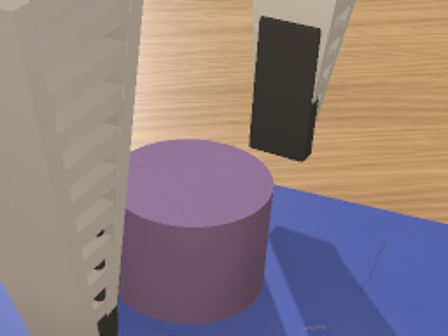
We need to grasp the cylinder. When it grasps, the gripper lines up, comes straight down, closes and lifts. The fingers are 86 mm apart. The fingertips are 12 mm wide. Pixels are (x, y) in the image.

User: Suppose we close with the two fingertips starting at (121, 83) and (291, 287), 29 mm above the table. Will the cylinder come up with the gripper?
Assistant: No.
